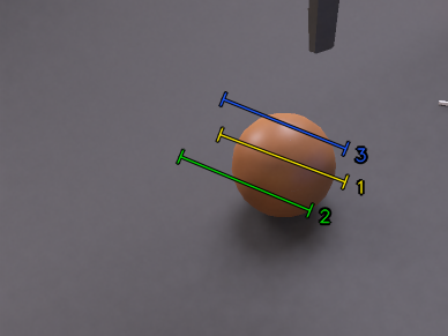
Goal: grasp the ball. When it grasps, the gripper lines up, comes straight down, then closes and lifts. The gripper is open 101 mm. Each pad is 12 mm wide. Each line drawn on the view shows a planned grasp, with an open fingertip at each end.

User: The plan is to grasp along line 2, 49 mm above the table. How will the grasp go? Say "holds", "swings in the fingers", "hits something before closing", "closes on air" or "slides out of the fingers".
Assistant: closes on air
